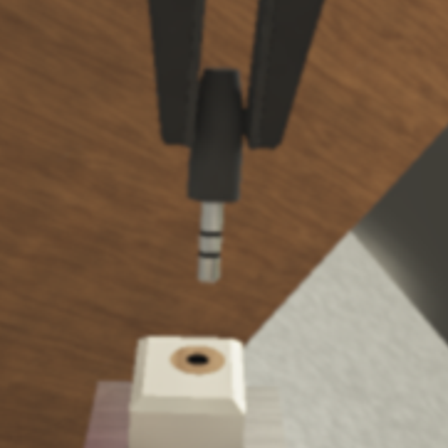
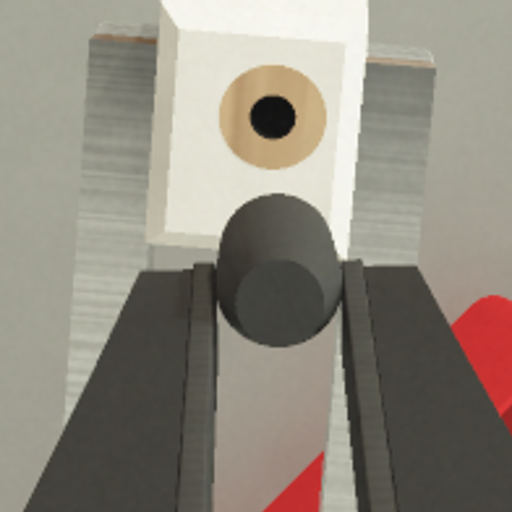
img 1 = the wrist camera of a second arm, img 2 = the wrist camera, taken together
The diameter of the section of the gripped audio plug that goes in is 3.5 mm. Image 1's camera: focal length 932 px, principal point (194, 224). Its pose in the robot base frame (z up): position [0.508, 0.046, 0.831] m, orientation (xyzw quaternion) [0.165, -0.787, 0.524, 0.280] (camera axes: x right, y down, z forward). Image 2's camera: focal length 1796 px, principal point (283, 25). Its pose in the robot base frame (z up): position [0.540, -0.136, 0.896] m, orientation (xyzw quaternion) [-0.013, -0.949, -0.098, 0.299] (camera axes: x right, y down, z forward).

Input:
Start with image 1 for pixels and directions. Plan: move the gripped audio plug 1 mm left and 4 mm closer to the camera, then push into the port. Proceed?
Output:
Not yet. That move goes the wrong way. Tilt the gripped audio plug's rear end 9 degrees closer to the camera, pivoting on its leading end. Move the gripped audio plug 1 mm left and 4 mm farther from the camera. Then slide it straight in.
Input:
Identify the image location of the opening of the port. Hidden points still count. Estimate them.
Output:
(197, 359)
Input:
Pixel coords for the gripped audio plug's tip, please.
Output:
(207, 280)
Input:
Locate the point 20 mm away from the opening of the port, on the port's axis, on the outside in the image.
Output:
(201, 258)
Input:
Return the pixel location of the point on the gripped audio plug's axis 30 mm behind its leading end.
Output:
(219, 98)
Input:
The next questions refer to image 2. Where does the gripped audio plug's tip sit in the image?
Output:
(275, 223)
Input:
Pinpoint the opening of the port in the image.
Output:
(272, 117)
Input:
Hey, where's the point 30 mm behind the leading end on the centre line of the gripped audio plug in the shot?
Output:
(279, 290)
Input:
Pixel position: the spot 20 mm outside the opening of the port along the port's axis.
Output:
(265, 177)
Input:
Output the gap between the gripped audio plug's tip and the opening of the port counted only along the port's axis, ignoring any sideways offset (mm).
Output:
18 mm
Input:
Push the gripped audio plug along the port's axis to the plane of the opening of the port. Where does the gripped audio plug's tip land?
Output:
(280, 164)
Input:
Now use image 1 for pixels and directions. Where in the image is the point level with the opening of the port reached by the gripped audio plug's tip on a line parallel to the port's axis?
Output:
(203, 373)
